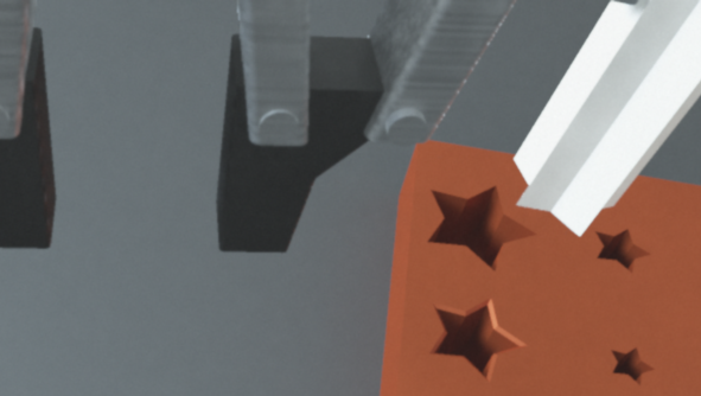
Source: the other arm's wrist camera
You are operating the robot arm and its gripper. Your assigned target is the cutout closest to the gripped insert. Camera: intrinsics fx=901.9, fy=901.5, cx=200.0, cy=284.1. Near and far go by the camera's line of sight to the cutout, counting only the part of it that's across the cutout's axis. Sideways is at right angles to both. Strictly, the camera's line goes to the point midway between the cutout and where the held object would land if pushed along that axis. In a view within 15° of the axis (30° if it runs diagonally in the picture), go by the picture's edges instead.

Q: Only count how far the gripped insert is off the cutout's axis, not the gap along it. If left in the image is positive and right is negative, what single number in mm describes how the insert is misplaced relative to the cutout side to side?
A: -1.6 mm

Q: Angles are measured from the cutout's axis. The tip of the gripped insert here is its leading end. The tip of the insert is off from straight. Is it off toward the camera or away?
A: toward

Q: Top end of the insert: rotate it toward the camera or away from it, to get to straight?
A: Toward

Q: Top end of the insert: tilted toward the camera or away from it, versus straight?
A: Away

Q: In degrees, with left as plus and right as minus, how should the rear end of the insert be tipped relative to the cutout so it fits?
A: +5°
